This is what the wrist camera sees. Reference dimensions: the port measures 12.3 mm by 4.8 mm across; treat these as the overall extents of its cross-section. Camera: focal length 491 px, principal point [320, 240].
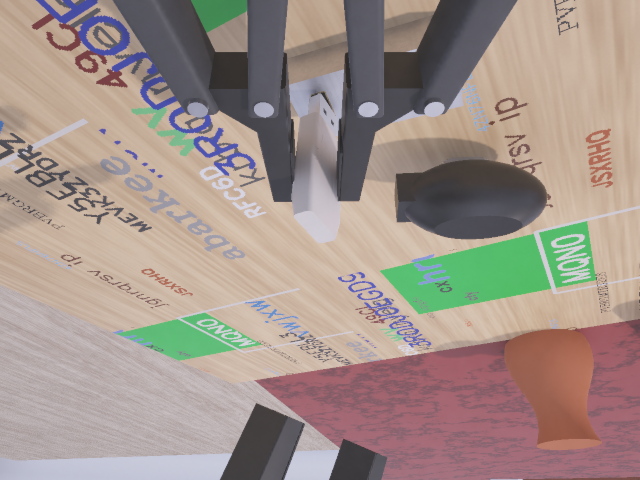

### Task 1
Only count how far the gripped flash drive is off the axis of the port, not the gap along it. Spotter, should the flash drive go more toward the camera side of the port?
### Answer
No
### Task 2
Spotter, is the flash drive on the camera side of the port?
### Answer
Yes
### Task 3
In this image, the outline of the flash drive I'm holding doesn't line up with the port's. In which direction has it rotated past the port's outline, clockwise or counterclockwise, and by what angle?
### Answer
Counterclockwise, 9°.
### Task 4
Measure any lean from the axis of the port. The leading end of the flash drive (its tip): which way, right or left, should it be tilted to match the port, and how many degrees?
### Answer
Left, 2°
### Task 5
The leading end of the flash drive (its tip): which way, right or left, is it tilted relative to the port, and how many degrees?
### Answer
Right, 2°
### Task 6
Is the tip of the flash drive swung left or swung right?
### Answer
It's swung right.
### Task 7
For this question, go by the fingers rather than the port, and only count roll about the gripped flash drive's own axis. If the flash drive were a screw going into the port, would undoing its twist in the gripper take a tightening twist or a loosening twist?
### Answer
It would take a tightening twist of 29 degrees.
